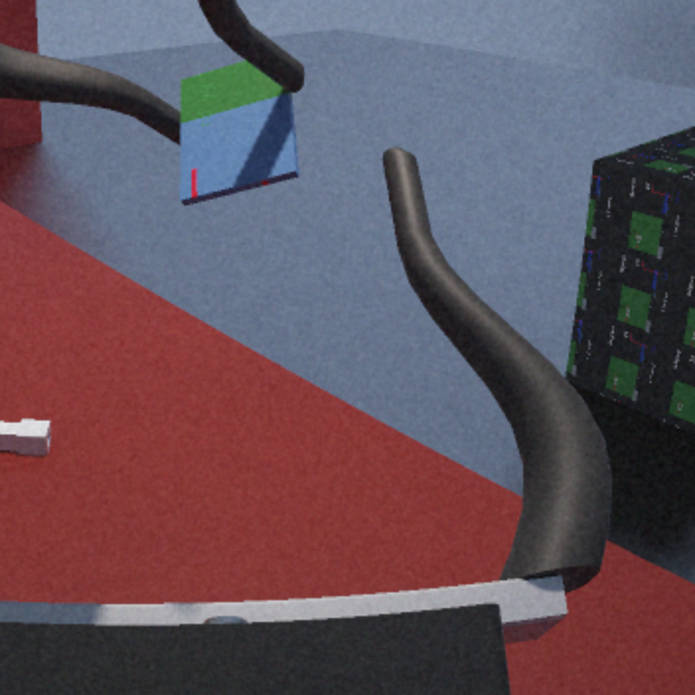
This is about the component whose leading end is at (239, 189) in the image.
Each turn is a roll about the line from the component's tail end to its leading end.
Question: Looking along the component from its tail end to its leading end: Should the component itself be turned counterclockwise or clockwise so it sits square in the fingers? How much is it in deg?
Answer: 19.8° clockwise
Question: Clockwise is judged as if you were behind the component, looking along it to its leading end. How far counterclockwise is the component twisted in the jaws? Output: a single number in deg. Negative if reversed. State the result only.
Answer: +19.8
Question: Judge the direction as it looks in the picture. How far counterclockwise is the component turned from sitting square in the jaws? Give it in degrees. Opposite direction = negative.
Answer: -19.8
